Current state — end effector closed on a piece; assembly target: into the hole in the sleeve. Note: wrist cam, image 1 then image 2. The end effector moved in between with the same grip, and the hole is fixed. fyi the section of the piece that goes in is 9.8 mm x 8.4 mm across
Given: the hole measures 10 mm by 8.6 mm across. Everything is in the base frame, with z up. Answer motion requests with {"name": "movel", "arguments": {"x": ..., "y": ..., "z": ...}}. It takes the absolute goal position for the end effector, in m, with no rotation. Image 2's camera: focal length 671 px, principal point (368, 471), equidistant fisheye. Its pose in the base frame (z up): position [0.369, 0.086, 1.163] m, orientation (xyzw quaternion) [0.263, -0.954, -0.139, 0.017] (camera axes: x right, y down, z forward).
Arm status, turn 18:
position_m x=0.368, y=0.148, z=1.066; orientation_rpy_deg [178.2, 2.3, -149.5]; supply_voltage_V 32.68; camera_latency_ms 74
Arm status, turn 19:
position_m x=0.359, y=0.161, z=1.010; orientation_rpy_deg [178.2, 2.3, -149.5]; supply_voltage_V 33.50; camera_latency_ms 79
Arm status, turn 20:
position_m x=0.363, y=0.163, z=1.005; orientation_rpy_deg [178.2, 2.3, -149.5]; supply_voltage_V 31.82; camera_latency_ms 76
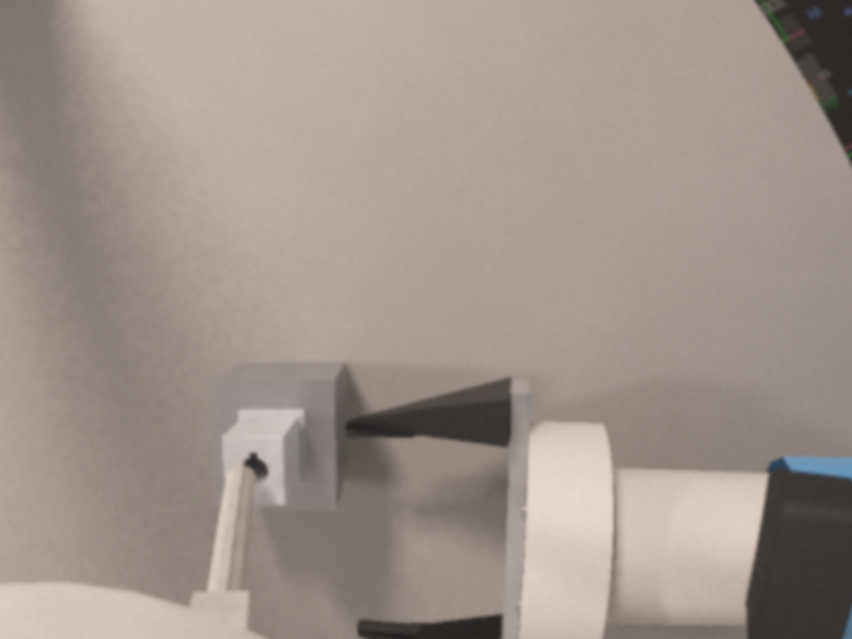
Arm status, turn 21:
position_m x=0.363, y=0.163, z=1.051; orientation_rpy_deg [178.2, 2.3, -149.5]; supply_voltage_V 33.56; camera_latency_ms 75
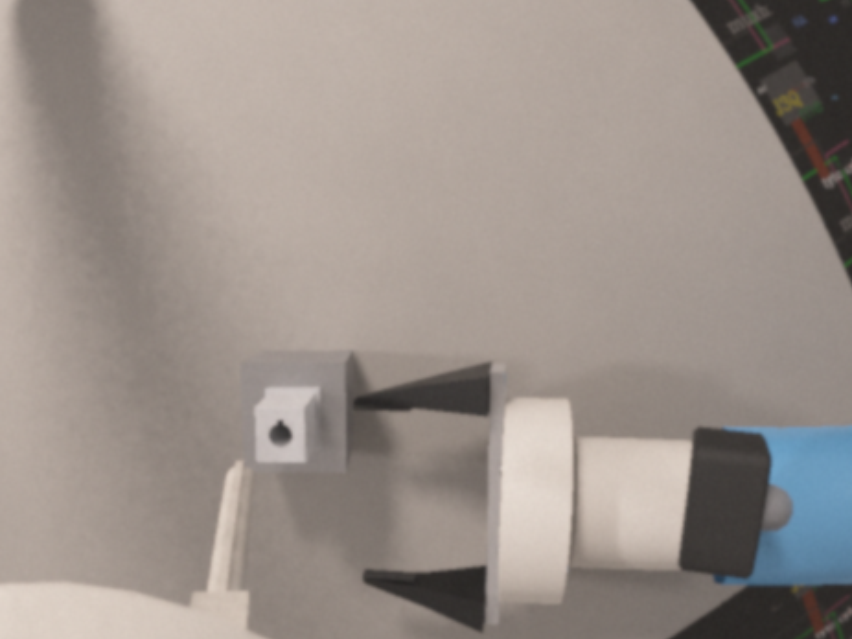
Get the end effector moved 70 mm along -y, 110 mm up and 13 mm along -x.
{"name": "movel", "arguments": {"x": 0.350, "y": 0.093, "z": 1.161}}
